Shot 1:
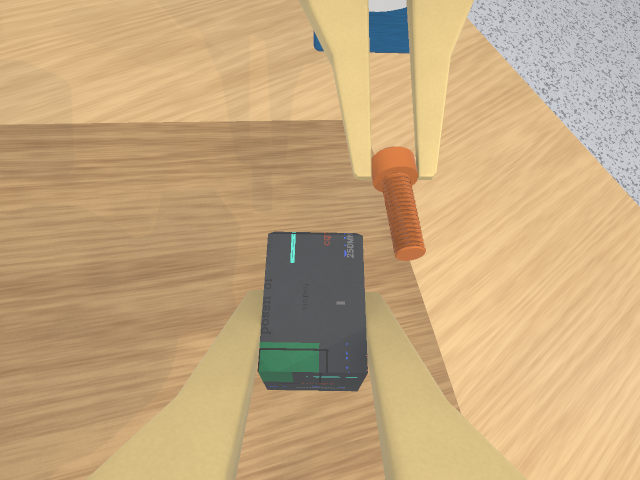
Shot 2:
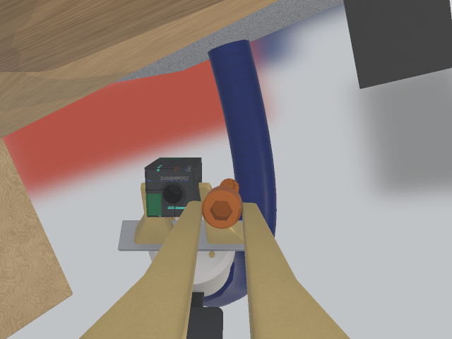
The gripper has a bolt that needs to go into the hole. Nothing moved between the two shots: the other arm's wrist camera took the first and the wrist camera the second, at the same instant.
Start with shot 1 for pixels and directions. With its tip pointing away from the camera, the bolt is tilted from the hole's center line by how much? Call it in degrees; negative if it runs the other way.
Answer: 1
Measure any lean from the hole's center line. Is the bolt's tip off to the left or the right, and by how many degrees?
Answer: The right, 6°
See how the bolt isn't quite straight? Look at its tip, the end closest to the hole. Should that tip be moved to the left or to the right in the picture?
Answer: Left
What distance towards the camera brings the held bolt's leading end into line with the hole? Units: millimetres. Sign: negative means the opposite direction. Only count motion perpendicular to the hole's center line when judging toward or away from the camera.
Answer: 7.6
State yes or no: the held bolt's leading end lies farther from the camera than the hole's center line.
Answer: Yes
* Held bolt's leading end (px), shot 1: [410, 254]
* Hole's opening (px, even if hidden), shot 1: [317, 249]
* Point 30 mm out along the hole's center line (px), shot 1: [318, 168]
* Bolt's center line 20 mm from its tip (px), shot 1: [399, 200]
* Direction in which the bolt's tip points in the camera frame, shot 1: [0.09, 0.88, -0.46]
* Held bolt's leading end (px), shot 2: [229, 187]
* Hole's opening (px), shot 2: [172, 195]
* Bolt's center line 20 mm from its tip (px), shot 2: [225, 198]
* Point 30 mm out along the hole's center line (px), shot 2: [159, 213]
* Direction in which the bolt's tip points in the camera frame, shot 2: [0.10, -0.18, 0.98]
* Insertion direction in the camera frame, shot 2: [0.00, -0.18, 0.98]
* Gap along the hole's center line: 0.8 mm
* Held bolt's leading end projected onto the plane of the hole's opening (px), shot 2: [229, 187]
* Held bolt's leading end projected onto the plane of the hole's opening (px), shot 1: [410, 257]
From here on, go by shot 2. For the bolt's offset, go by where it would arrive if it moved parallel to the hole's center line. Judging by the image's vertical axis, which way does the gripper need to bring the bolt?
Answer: Down
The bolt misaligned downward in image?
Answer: No
